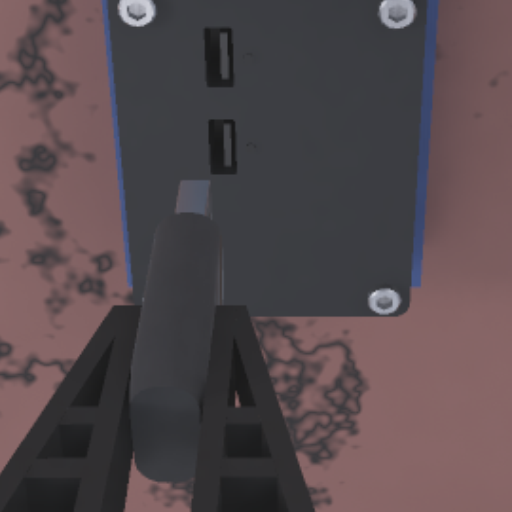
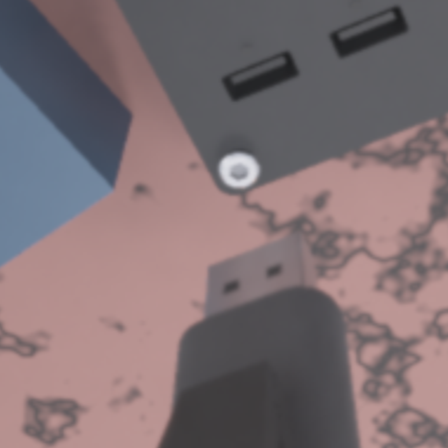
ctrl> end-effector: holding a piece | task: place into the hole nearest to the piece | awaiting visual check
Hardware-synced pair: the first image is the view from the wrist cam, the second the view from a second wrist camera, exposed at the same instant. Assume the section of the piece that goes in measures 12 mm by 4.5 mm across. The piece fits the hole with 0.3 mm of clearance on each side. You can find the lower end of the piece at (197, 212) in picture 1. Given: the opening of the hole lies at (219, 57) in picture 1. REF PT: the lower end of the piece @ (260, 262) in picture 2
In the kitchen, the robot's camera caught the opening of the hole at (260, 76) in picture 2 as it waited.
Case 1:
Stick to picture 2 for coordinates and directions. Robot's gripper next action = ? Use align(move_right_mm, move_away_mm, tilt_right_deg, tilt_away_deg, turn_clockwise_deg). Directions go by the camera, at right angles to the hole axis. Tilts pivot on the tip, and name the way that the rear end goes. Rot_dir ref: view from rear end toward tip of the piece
align(0.2, -0.1, 0, 0, 0)
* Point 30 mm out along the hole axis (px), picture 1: (206, 145)
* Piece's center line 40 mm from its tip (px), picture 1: (171, 402)
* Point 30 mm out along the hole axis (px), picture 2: (261, 173)
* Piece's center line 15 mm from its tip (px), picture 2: (261, 354)
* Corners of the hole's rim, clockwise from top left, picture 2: (219, 77), (288, 49), (301, 75), (232, 102)
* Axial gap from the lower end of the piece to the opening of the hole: 49.1 mm
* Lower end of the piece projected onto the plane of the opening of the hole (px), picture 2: (259, 77)
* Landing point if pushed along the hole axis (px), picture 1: (219, 56)
